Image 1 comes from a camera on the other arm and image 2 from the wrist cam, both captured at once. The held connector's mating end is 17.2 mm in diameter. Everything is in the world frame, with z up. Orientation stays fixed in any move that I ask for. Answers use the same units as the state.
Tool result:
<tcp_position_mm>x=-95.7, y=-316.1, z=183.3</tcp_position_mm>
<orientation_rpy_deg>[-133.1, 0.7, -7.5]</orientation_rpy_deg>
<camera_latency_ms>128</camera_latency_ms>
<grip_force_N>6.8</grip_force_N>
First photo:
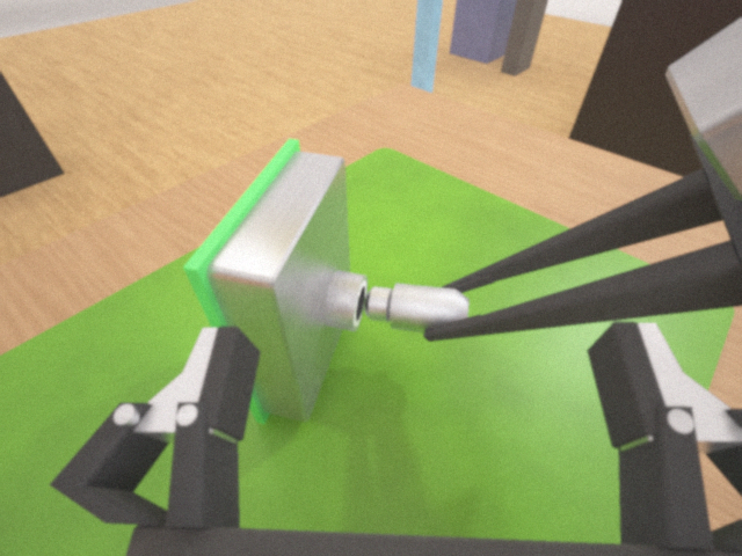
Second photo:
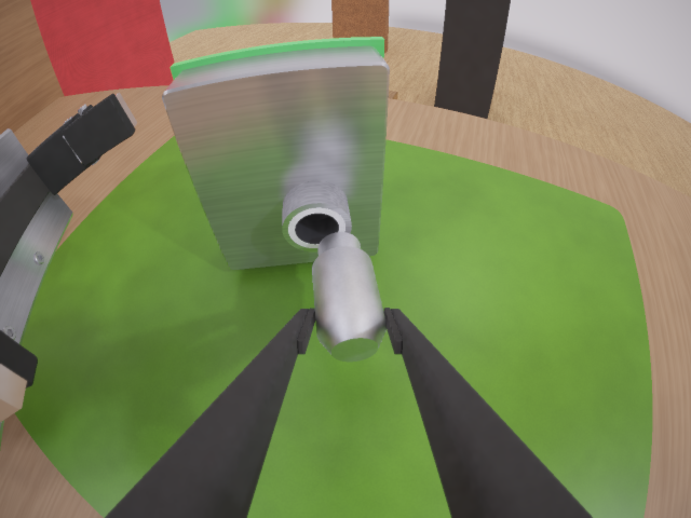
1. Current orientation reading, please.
[-133.1, 0.7, -7.5]
